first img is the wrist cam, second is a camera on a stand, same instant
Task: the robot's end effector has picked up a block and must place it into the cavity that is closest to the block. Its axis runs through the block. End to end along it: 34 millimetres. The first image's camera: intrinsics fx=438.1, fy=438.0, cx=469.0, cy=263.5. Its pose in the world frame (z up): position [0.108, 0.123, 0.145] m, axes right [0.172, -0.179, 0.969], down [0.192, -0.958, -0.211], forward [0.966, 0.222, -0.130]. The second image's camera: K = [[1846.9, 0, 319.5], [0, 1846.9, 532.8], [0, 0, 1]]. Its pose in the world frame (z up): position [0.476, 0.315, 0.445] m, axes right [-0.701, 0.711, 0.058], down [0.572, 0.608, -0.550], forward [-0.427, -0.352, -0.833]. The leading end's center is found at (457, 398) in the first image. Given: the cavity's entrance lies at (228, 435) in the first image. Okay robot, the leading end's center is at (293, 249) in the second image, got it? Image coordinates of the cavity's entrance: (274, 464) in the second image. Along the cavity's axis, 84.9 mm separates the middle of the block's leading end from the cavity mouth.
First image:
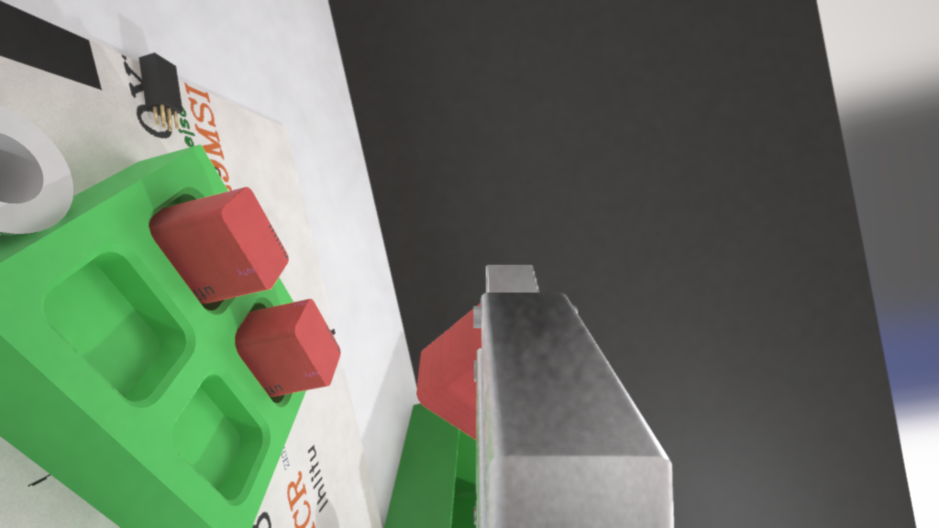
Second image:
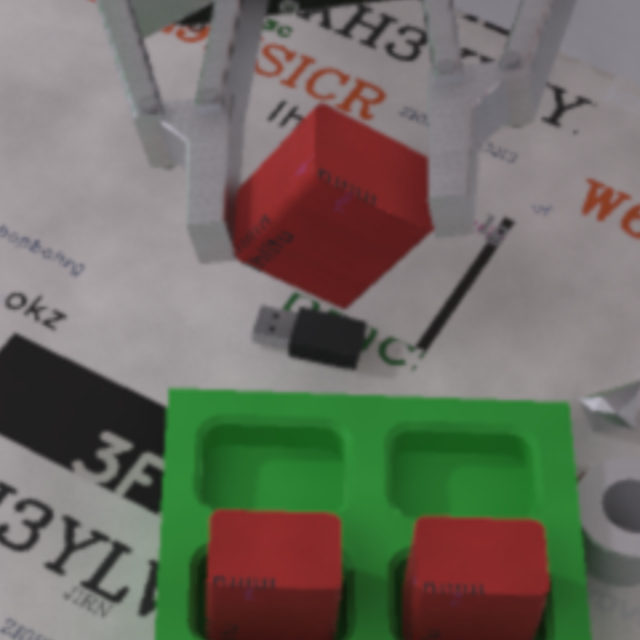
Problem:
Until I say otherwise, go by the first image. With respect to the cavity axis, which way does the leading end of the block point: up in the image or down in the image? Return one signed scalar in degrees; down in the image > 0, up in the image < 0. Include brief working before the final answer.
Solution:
Leading end at (457, 398)
10 mm back along its center line: (479, 382)
If it were straight, that would be at (488, 393)
The difference has a component of 11.9 px up in the image
At about 3.27 px/mm, that's 11.9 / 3.27 = 3.6 mm
Its back end leans asin(3.6 / 10) = 21° that way, so its leading end points down in the image
Final answer: 21
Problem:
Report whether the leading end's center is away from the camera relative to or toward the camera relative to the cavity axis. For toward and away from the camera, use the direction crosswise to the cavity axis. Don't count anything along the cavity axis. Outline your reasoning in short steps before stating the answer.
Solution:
The first image: leading end at (457, 398), cavity at (228, 435)
The second image: leading end at (293, 249), cavity at (274, 464)
Let g be the gap along the axis, d the offset away from the first image's camera, and s the offset downward in the first image
s ≈ 1.2 mm
In the first image it looks 65.0 mm out along the axis: 0.79 g + 0.62 d = 65.0
In the second image it looks 51.7 mm out along the axis: 0.58 g - 0.57 d + 0.58 s = 51.7
Solving: g = 84.8 mm, d = -3.2 mm
Final answer: Toward
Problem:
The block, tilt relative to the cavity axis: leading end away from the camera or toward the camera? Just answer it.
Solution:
Away
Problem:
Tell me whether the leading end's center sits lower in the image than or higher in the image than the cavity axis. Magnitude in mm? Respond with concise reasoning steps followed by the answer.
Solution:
Leading end at (457, 398), cavity at (228, 435)
Gap along the axis ≈ 84.9 mm
Pushed straight in, it lands at (222, 440)
Its miss has a component of 3.6 px down in the image
Scale that way ≈ 3.0 px/mm
Offset = 3.6 / 3.0 = 1.2 mm
Final answer: Lower, 1.2 mm
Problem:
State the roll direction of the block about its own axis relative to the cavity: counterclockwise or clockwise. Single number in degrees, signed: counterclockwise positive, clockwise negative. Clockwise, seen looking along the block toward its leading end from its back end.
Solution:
-1
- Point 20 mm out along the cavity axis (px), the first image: (279, 426)
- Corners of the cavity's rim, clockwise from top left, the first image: (217, 365), (271, 434), (239, 507), (170, 437)
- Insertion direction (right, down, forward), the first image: [-0.97, 0.21, 0.13]
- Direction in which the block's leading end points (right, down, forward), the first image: [-0.71, 0.61, 0.35]
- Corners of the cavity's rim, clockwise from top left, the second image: (203, 419), (345, 424), (346, 510), (199, 505)
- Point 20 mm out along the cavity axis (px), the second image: (277, 420)
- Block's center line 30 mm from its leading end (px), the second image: (365, 178)
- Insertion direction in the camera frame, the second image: [-0.06, 0.55, 0.83]
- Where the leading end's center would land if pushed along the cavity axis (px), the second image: (278, 456)
